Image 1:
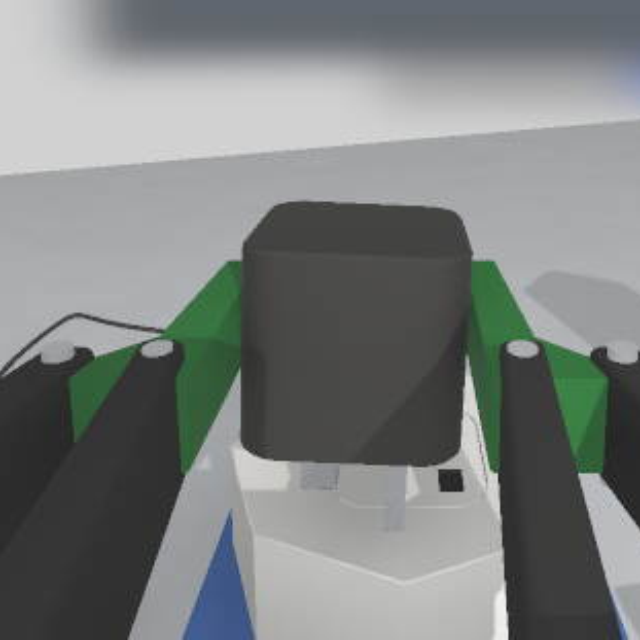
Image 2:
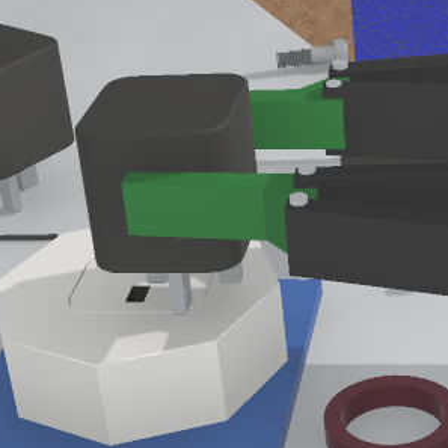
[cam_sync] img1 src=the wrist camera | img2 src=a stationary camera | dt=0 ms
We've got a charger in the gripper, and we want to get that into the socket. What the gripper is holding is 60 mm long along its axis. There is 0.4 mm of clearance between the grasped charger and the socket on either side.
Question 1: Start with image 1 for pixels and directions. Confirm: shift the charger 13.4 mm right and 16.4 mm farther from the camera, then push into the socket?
No. Tilt the charger's tail end 2.6 deg left, pivoting on its lower end. Then make that move, and guide it straight in.

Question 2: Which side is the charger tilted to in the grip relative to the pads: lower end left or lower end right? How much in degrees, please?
2.6 deg left
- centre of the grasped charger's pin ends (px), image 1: (352, 486)
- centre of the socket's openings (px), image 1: (409, 452)
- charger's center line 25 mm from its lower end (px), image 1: (356, 381)
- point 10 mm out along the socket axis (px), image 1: (409, 414)
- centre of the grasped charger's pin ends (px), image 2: (188, 296)
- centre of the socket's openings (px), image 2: (143, 281)
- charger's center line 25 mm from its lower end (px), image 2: (178, 218)
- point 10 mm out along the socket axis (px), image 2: (139, 252)
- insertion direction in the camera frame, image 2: [0.10, 0.86, 0.50]
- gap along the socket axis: 2.6 mm
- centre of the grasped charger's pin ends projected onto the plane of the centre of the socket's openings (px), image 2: (189, 303)
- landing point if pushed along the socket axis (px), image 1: (352, 496)
